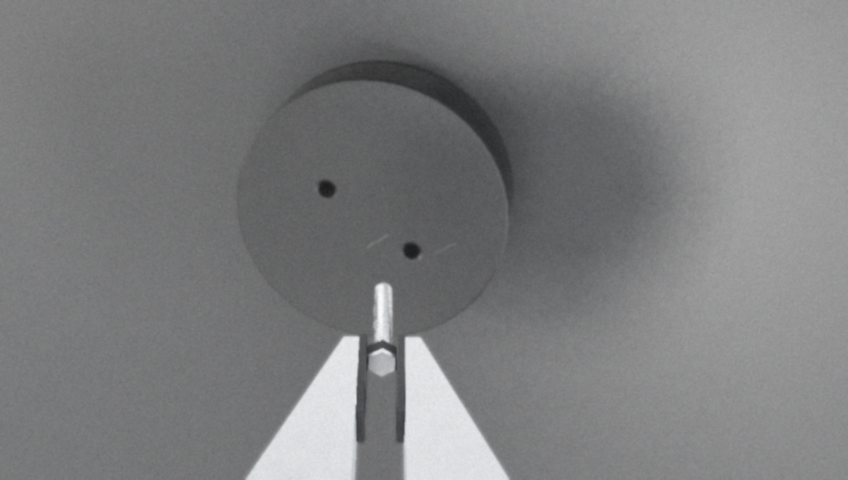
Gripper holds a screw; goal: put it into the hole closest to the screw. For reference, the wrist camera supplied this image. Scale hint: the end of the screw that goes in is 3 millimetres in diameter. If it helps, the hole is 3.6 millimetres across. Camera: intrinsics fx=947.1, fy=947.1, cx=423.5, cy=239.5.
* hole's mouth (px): [411, 252]
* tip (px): [383, 289]
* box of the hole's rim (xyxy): [402, 244, 420, 260]
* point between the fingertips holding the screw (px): [382, 350]
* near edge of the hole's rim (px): [414, 244]
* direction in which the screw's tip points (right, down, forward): [-0.02, -0.46, 0.89]
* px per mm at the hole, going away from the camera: 4.5
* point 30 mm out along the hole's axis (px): [383, 326]
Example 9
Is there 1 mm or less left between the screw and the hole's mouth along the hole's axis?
no
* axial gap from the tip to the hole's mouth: 19.9 mm
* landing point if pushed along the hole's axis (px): [402, 243]
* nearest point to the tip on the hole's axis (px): [393, 299]
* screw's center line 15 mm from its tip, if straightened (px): [367, 331]
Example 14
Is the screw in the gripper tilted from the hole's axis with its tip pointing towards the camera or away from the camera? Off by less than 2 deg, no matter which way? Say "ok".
ok
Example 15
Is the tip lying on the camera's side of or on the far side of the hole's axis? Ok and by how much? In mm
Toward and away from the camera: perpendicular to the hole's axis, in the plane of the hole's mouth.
1.0 mm to the camera's side
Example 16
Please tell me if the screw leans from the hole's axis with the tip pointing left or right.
left
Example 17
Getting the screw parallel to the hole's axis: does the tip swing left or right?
right
